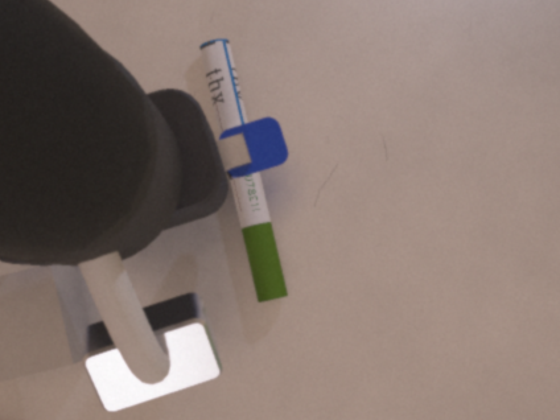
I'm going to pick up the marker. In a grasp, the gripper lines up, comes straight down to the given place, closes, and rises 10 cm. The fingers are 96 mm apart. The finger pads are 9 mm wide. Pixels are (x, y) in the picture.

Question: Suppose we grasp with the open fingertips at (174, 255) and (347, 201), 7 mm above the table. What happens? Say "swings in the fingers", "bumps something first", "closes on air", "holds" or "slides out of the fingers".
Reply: holds
